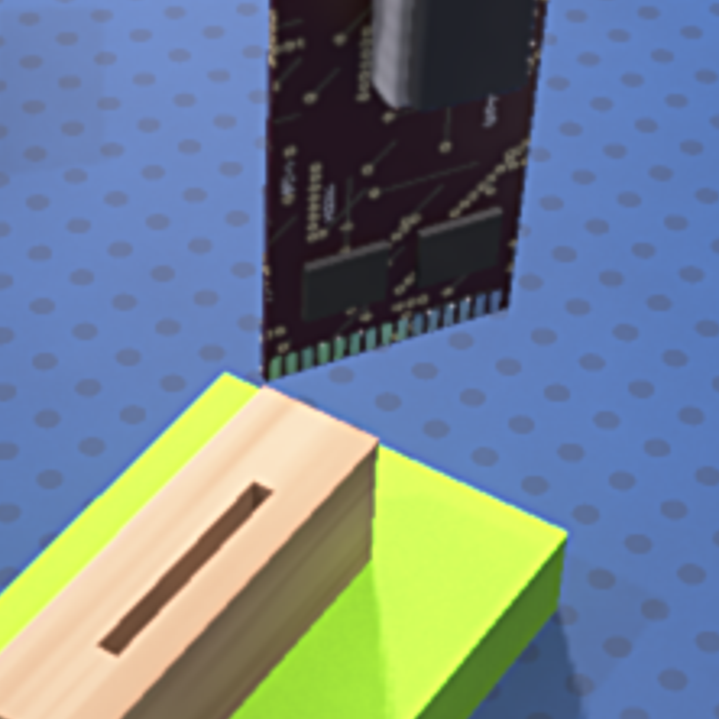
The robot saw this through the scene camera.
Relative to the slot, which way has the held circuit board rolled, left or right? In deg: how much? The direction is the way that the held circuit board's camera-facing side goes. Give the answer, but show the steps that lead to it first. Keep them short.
Across its lower end, its midline runs from [262, 378] to [505, 304]
Matched to the slot, that would run from [312, 426] to [455, 260]
So it's rolled about 34° left
=> 34 degrees left
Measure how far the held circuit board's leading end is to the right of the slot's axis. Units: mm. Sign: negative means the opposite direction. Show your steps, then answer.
Lower end at [385, 341], slot at [187, 566]
Gap along the axis ≈ 22.2 mm
Pushed straight in, it lands at [377, 475]
Its miss has a component of 187.9 px right
Scale that way ≈ 8.25 px/mm
Offset = 187.9 / 8.25 = 22.8 mm
=> 22.8
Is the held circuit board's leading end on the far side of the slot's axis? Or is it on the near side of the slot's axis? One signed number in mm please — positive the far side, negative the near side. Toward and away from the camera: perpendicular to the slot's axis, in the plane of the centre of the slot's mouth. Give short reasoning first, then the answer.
Lower end at [385, 341], slot at [187, 566]
Gap along the axis ≈ 22.2 mm
Pushed straight in, it lands at [377, 475]
Its miss has a component of 95.9 px to the far side
Scale that way ≈ 5.9 px/mm
Offset = 95.9 / 5.9 = 16.3 mm
=> 16.3
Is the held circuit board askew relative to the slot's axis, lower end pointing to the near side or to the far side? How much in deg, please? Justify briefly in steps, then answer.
Lower end at [385, 341]
30 mm back along its center line: [399, 162]
If it were straight, that would be at [397, 138]
The difference has a component of 21.7 px to the near side
At about 5.64 px/mm, that's 21.7 / 5.64 = 3.8 mm
Its back end leans asin(3.8 / 30) = 7° that way, so its lower end points to the far side
=> 7 degrees to the far side
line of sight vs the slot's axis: 43 degrees
